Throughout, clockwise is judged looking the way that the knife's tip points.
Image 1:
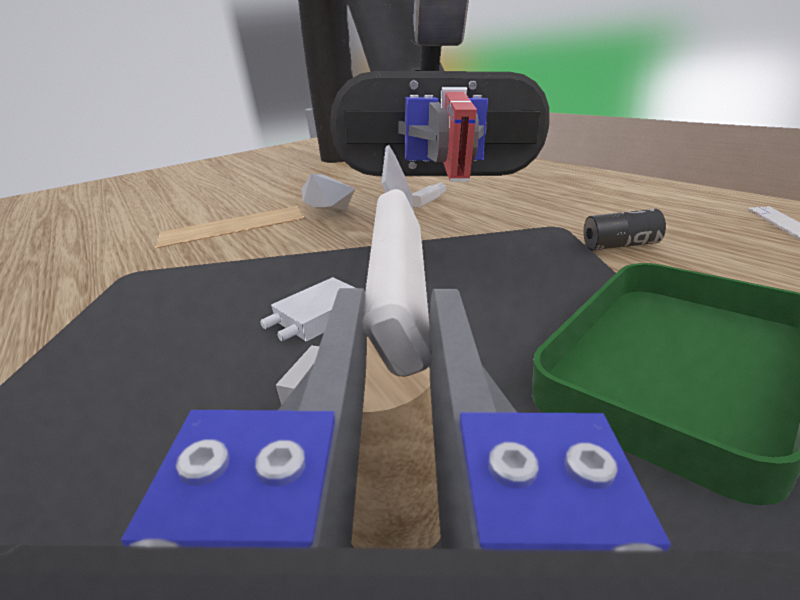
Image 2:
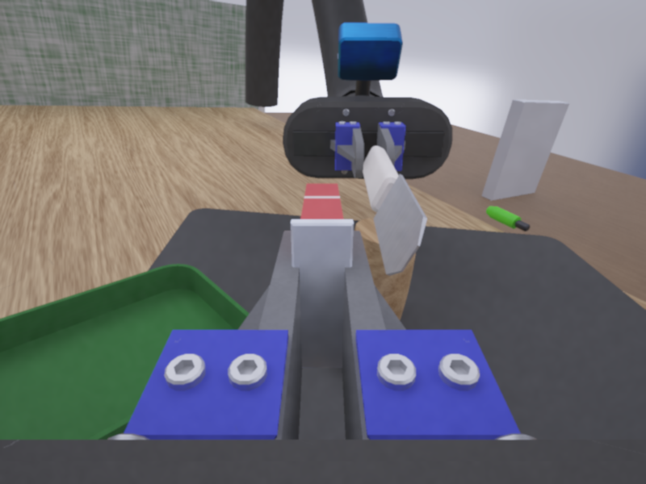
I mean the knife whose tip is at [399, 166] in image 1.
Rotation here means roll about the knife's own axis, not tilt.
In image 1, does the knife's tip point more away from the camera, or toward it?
Away

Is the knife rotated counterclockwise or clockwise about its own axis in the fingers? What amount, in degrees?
25.4° counterclockwise

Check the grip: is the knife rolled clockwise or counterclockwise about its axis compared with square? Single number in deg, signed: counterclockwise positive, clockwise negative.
25.4

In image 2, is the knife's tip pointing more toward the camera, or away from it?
Toward
